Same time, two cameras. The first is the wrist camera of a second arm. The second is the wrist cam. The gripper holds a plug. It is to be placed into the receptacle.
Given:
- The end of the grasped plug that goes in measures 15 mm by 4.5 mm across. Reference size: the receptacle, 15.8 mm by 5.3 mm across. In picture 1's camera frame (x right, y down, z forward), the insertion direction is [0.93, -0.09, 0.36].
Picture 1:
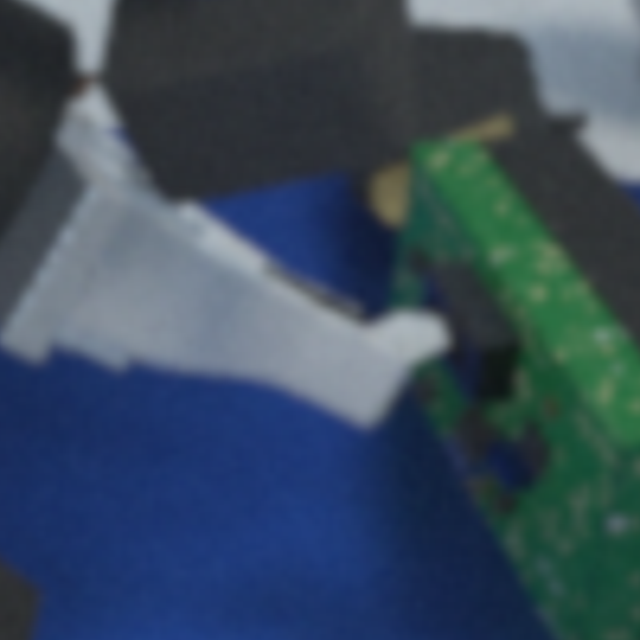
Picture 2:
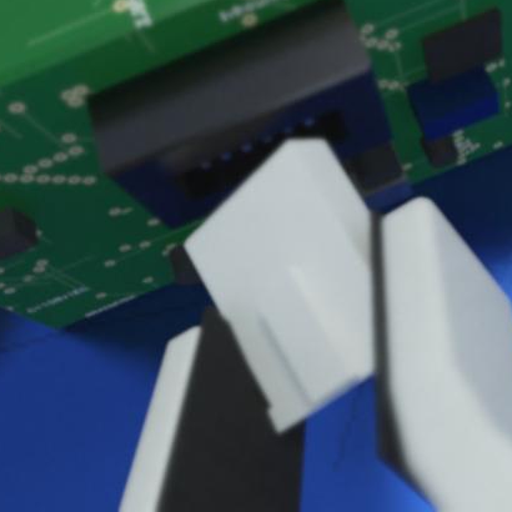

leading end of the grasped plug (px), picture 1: (425, 327)
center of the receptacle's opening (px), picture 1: (446, 335)
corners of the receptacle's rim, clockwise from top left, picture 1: (430, 294), (466, 351), (462, 376), (426, 319)
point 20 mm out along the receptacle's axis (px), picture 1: (335, 352)
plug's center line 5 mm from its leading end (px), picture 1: (400, 339)
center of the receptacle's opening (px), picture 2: (261, 157)
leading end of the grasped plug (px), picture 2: (250, 191)
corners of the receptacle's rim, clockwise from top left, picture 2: (166, 178), (338, 107), (350, 137), (191, 203)
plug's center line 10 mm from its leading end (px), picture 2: (308, 291)
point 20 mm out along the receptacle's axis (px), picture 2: (333, 371)
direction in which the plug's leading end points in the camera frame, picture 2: [-0.51, -0.83, 0.24]
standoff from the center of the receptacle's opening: 3.2 mm
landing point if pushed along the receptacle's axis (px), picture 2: (240, 161)
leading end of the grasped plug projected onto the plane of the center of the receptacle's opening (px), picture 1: (442, 325)
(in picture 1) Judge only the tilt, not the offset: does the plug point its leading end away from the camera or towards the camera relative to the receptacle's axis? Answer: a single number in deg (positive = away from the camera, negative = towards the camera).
0
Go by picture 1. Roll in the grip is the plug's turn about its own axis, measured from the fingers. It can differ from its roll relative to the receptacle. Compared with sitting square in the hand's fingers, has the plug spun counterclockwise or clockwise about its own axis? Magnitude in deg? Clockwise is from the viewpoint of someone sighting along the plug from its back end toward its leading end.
12 degrees counterclockwise
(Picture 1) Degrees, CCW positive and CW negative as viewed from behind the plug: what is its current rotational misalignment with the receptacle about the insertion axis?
32°
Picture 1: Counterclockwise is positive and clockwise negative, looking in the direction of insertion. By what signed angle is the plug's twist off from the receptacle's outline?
+32°
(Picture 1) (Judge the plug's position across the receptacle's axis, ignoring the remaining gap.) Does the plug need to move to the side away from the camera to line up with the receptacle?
No
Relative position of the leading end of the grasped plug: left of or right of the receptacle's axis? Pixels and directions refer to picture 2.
left
